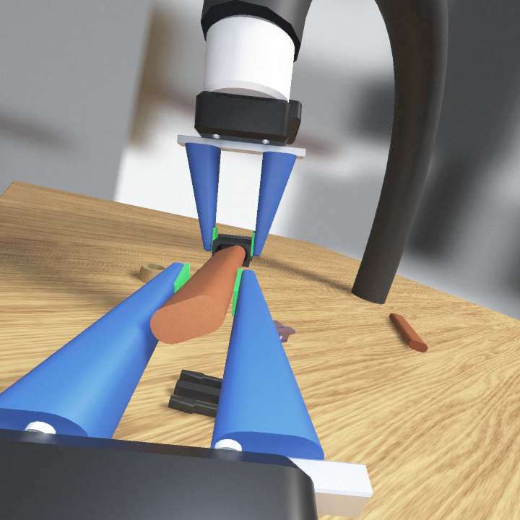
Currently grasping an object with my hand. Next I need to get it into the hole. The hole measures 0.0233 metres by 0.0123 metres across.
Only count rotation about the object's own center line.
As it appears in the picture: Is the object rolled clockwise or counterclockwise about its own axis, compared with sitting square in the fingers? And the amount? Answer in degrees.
Counterclockwise, 25°
